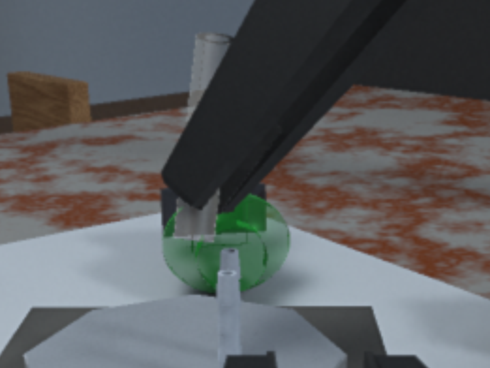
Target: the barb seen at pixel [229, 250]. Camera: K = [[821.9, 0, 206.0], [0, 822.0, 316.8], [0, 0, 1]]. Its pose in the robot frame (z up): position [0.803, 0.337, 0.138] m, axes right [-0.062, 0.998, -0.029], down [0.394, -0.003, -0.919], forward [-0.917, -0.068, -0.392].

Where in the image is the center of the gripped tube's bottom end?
[193, 240]
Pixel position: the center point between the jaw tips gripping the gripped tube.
[193, 199]
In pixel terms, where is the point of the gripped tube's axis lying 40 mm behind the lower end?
[214, 56]
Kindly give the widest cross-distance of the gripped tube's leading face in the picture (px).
40 px
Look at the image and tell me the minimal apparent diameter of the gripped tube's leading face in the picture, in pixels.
1 px
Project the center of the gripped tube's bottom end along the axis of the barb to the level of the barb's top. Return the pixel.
[193, 247]
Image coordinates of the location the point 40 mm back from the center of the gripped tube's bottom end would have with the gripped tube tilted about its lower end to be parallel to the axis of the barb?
[186, 51]
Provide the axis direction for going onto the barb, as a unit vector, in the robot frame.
[0.00, 0.00, -1.00]
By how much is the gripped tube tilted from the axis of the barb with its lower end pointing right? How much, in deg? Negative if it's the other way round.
-8
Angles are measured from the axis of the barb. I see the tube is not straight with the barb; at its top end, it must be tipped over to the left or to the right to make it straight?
It must be tipped to the left.
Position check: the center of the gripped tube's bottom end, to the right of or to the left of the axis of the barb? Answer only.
left
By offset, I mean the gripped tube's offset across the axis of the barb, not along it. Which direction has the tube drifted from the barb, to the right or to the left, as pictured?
It has drifted to the left.
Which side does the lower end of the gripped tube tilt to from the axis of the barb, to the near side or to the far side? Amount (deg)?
near side, 19°
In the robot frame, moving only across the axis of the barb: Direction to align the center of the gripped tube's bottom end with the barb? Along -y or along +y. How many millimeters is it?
+y, 8.0 mm
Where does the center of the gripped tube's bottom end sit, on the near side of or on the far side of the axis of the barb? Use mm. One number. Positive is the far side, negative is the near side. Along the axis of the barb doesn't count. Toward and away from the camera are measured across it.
3.4
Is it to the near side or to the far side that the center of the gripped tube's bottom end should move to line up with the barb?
near side
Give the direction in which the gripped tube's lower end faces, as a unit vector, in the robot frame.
[0.32, -0.12, -0.94]
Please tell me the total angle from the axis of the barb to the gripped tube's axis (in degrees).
20°
